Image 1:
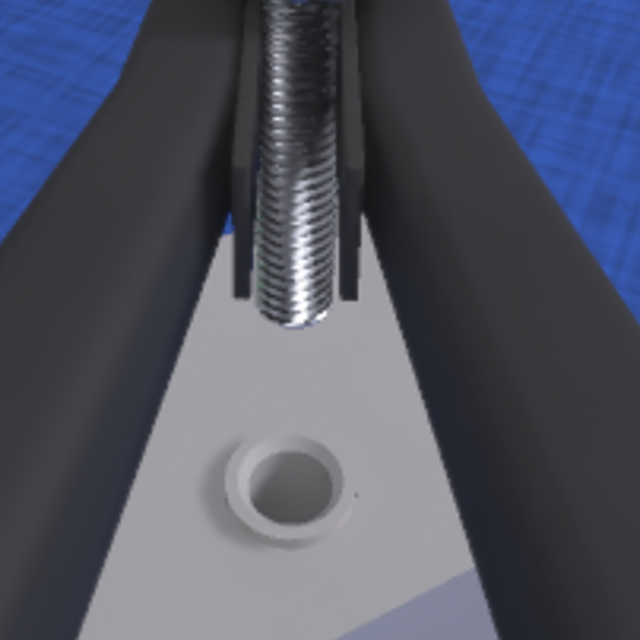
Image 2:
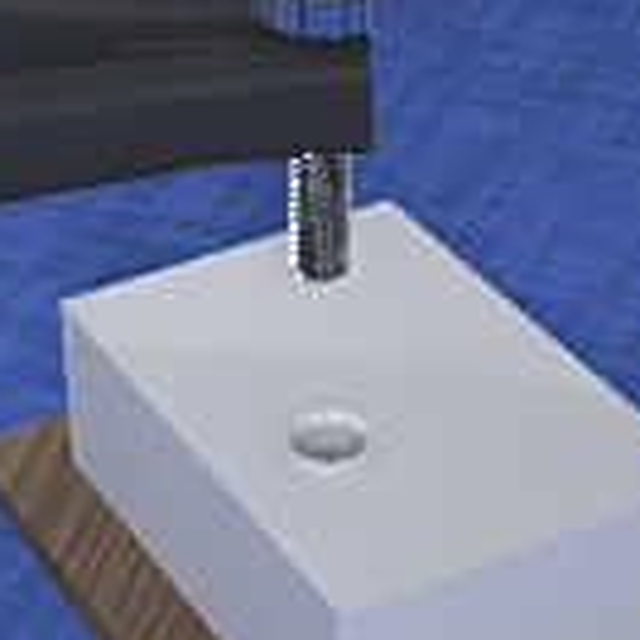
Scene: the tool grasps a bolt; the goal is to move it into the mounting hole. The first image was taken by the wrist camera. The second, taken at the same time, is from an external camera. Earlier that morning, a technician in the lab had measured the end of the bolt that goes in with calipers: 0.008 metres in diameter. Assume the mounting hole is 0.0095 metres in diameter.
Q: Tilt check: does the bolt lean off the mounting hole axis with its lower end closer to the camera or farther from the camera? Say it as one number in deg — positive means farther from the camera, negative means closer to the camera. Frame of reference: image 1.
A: -1

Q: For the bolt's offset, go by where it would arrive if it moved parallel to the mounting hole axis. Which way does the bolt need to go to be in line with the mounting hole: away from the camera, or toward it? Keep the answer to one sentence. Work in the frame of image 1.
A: It needs to go away from the camera.
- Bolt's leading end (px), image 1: (293, 301)
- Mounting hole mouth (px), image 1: (290, 479)
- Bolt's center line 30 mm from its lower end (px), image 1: (300, 42)
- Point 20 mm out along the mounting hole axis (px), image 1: (293, 347)
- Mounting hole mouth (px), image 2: (329, 435)
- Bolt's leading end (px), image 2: (318, 268)
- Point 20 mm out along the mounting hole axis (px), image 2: (328, 315)
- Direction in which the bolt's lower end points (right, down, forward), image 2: [0.07, 0.81, 0.58]
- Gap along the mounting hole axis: 2.8 cm
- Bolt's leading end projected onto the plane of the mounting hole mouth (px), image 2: (320, 435)
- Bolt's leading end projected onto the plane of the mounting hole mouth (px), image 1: (289, 489)
